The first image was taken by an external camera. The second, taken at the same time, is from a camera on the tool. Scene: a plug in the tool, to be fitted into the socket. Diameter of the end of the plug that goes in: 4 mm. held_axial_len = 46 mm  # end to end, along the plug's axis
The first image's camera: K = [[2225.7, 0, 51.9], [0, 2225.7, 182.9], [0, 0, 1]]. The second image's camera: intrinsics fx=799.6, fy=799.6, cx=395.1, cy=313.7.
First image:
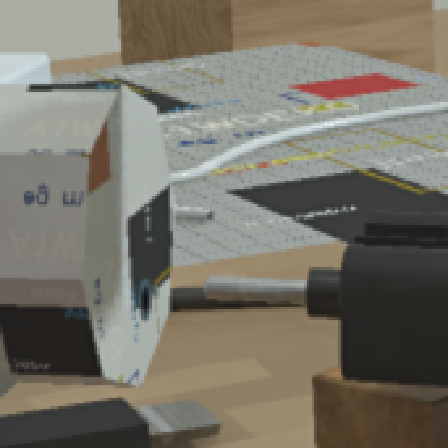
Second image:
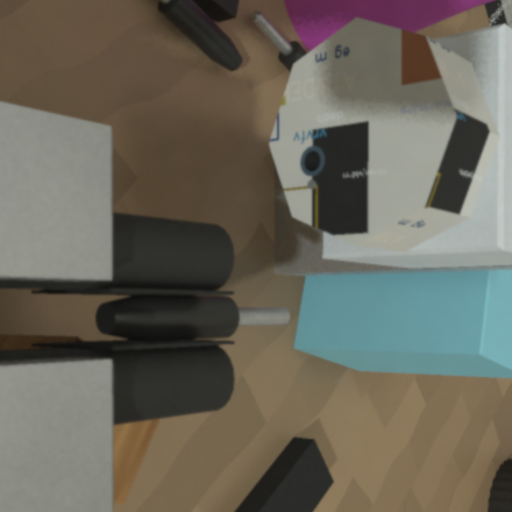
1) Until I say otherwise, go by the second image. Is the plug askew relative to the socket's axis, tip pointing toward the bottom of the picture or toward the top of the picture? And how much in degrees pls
Up, 1°
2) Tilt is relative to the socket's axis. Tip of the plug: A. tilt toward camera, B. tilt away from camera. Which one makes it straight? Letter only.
B
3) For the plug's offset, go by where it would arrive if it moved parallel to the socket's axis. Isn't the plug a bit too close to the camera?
No
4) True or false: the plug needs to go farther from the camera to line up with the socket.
False
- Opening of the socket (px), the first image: (145, 300)
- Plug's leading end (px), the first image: (206, 286)
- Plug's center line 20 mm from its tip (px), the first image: (322, 292)
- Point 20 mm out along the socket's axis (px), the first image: (271, 303)
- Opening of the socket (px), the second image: (312, 161)
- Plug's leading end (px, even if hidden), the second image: (284, 316)
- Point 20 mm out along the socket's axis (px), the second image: (248, 143)
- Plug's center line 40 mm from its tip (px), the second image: (133, 318)
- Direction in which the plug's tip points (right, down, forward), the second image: [0.56, -0.01, 0.83]
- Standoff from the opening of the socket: 0.2 mm
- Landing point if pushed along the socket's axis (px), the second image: (285, 316)
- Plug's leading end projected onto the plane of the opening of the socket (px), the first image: (205, 286)
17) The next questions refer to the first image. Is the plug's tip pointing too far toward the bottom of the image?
No
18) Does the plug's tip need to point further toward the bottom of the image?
Yes
